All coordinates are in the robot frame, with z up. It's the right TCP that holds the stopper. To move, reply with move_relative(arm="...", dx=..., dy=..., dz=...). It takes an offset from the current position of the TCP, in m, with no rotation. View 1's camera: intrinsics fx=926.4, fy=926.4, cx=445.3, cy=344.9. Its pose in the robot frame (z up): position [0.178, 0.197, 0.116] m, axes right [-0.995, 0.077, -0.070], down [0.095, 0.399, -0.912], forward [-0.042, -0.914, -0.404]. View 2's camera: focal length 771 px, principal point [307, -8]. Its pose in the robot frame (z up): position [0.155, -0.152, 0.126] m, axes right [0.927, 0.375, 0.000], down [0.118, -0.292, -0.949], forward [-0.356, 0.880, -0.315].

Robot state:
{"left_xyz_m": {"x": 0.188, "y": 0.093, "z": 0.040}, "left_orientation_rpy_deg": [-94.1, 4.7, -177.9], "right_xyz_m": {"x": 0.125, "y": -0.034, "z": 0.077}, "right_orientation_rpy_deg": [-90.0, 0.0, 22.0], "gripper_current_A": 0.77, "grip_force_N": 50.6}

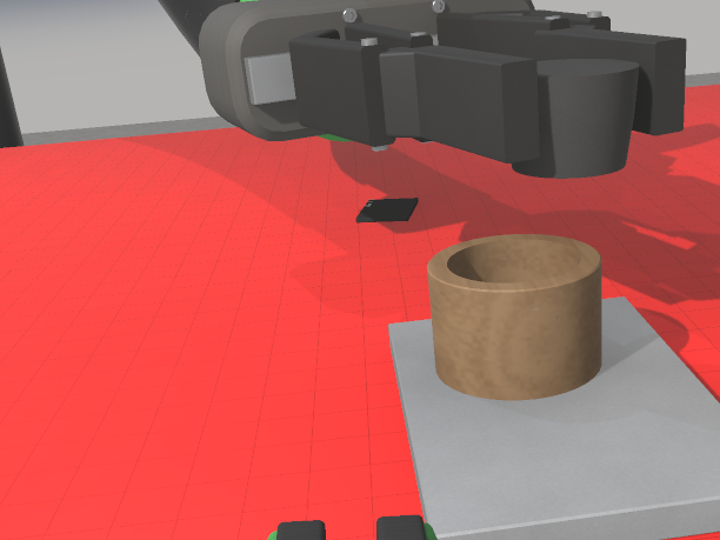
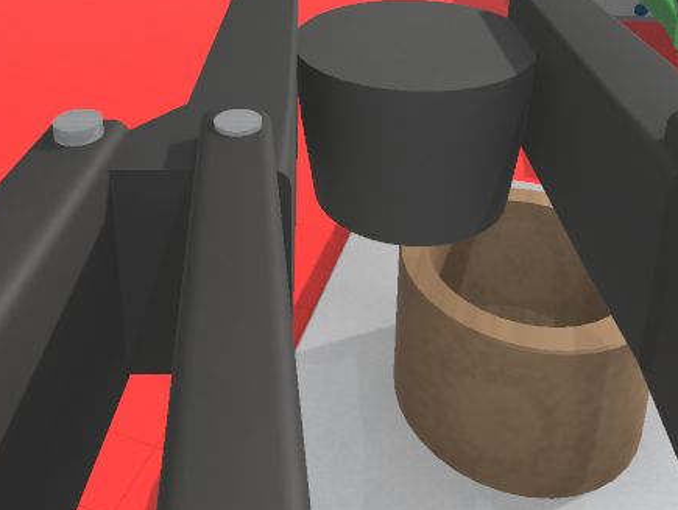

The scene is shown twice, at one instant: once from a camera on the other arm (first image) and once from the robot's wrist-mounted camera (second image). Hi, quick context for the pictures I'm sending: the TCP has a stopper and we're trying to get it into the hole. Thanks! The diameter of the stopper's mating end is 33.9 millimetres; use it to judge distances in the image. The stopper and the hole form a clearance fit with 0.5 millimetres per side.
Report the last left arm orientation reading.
[-94.1, 4.7, -177.9]
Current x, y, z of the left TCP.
{"x": 0.188, "y": 0.093, "z": 0.040}
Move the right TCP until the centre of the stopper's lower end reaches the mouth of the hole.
move_relative(arm="right", dx=0.018, dy=0.016, dz=-0.020)
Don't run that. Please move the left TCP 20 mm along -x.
move_relative(arm="left", dx=-0.020, dy=0.000, dz=0.000)
